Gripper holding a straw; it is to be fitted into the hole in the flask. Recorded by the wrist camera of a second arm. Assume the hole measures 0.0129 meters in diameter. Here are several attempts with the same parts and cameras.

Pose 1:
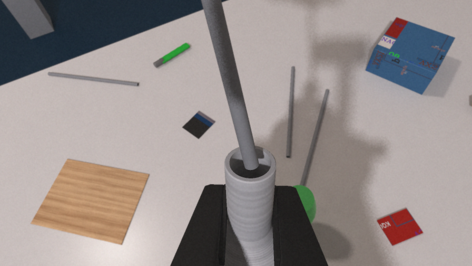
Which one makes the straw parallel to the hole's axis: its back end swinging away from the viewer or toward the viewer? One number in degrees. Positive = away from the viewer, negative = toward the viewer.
-8
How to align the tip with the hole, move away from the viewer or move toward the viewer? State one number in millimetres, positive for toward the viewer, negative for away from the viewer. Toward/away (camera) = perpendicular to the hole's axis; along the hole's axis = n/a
-1.8
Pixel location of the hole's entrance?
(250, 162)
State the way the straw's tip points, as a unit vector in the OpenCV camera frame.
[0.22, 0.85, 0.47]

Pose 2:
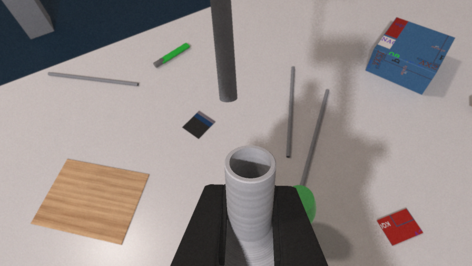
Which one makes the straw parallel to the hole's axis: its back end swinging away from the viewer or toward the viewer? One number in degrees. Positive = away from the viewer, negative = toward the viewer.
-9
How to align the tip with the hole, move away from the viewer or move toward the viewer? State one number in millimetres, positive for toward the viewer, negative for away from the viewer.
-3.4
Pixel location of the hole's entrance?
(250, 162)
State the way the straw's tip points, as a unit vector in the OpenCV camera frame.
[0.07, 0.88, 0.47]

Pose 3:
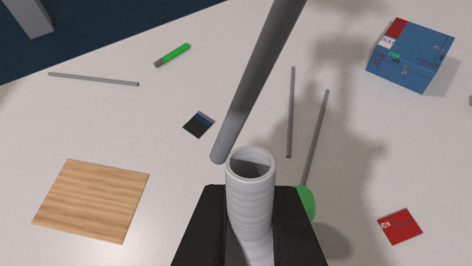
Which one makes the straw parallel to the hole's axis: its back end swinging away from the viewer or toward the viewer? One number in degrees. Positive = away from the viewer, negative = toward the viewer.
14
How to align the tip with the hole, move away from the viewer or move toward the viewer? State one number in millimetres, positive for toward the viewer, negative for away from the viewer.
-10.0
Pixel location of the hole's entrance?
(250, 162)
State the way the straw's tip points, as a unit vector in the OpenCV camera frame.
[-0.26, 0.60, 0.76]
